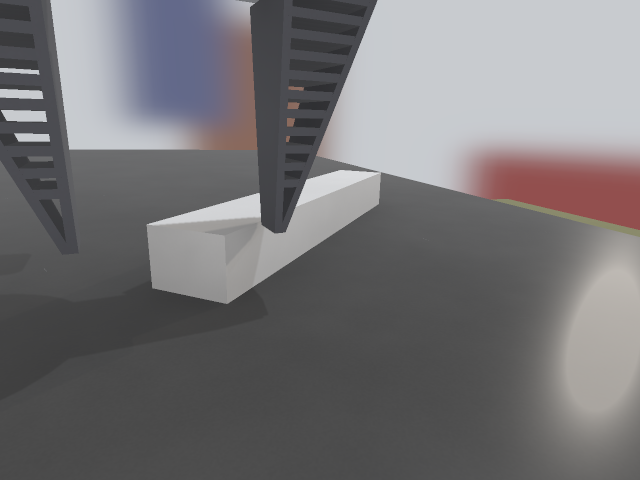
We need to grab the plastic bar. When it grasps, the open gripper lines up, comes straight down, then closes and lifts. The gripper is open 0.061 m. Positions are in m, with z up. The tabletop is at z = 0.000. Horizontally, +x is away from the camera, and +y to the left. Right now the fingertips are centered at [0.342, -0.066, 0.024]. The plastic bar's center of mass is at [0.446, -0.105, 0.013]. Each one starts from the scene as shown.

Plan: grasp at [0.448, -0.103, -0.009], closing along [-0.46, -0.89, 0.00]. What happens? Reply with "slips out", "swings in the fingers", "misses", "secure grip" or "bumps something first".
bumps something first

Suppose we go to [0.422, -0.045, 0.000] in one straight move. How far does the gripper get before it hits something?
About 0.001 m

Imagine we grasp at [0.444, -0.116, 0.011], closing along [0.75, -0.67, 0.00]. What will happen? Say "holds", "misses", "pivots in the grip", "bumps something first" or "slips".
bumps something first

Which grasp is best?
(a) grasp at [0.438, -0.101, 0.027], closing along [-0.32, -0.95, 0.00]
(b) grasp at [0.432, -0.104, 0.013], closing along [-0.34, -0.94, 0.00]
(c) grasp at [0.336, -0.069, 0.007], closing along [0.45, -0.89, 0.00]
(b)

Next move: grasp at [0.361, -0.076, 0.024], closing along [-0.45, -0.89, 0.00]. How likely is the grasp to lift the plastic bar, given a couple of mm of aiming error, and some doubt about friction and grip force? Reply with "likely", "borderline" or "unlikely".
borderline

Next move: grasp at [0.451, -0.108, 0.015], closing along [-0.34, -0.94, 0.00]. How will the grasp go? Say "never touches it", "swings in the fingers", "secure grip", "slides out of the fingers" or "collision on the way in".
secure grip

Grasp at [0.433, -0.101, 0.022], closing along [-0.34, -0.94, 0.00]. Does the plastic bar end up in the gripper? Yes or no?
Yes

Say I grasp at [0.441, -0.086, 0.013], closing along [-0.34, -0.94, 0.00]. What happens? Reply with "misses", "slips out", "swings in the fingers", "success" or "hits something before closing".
hits something before closing

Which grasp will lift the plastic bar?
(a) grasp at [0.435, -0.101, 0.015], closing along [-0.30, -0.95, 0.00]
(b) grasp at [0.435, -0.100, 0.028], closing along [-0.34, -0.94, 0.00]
(a)
